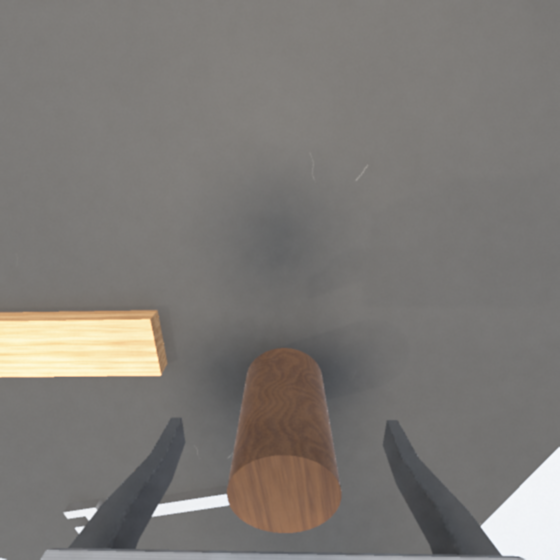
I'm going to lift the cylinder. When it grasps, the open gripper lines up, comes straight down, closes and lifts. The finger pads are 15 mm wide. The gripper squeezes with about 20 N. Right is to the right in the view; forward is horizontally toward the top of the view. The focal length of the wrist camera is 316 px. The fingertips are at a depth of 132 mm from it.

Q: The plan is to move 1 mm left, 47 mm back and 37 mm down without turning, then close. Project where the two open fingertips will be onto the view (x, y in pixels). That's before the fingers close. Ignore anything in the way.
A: (209, 440) and (354, 441)

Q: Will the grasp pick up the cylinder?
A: Yes

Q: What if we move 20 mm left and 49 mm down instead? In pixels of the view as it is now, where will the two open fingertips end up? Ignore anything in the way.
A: (173, 359) and (322, 360)

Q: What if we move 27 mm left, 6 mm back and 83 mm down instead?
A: (181, 336) and (306, 337)
